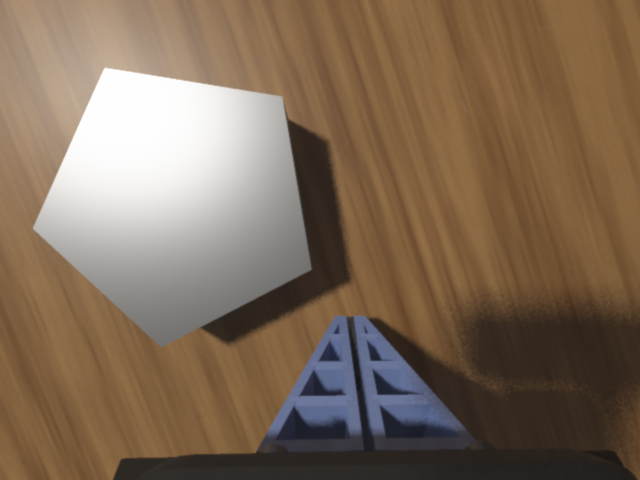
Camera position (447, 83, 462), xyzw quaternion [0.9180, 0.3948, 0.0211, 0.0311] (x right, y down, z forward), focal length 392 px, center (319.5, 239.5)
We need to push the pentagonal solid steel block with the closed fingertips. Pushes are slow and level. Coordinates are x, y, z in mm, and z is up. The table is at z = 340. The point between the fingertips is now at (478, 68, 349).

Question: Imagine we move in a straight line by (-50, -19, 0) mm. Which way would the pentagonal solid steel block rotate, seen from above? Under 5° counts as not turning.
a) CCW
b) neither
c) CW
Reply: c

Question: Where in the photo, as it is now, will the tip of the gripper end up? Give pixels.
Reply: (181, 245)

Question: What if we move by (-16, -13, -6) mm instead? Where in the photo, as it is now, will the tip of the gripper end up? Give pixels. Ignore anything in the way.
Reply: (283, 309)

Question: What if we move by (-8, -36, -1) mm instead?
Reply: (243, 384)
